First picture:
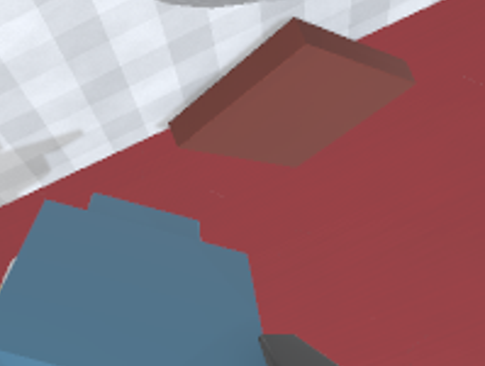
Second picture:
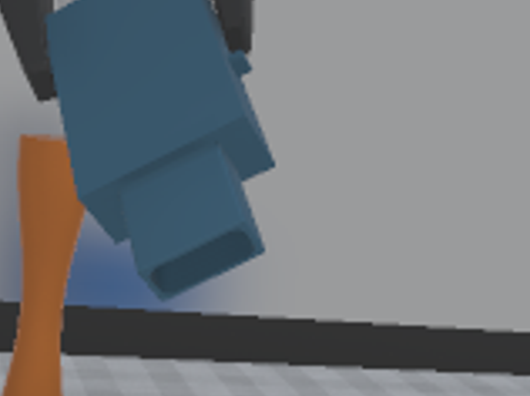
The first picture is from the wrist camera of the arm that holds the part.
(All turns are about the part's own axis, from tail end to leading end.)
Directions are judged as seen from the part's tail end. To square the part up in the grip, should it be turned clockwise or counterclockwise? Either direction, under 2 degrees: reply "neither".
counterclockwise
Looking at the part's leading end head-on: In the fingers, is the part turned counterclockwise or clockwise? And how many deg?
15 degrees counterclockwise
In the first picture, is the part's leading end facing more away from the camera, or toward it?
away
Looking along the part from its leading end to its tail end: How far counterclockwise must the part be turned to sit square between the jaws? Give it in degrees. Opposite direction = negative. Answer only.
-15
